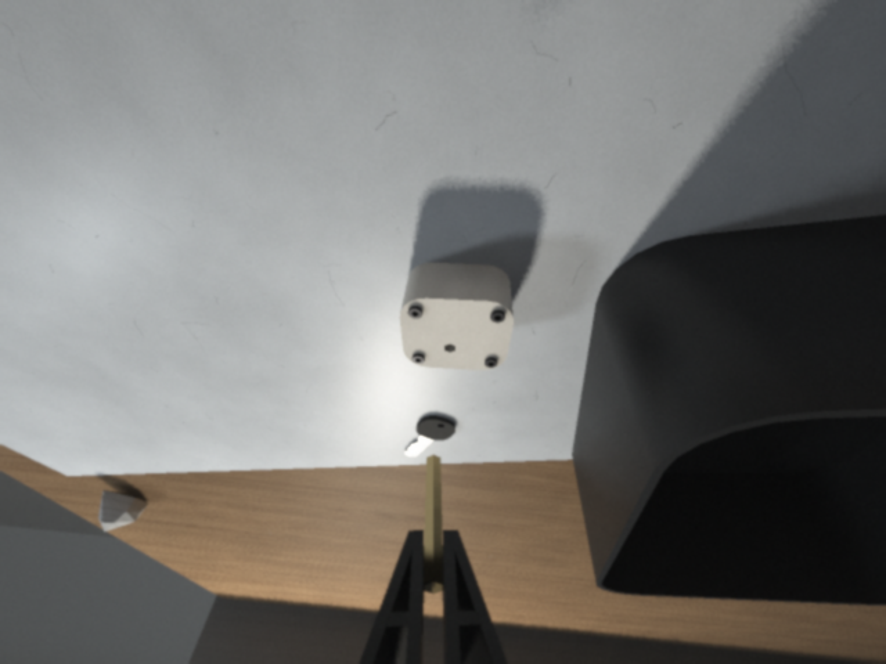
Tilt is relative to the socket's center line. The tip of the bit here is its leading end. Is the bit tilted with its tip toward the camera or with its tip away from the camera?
It's tilted 20° with its tip away from the camera.

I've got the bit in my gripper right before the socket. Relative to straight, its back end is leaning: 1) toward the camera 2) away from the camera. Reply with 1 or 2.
1

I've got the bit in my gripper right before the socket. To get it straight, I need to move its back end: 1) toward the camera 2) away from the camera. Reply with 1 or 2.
2

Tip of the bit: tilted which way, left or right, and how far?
4° to the left

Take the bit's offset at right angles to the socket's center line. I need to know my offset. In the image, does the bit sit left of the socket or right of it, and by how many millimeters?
Left of it, 2.2 mm

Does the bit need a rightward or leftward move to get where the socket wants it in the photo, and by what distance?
Rightward, 2.2 mm

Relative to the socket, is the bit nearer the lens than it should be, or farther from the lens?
Nearer

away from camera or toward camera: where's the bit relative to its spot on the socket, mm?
toward camera, 1.3 mm

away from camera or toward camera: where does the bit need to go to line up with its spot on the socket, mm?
away from camera, 1.3 mm
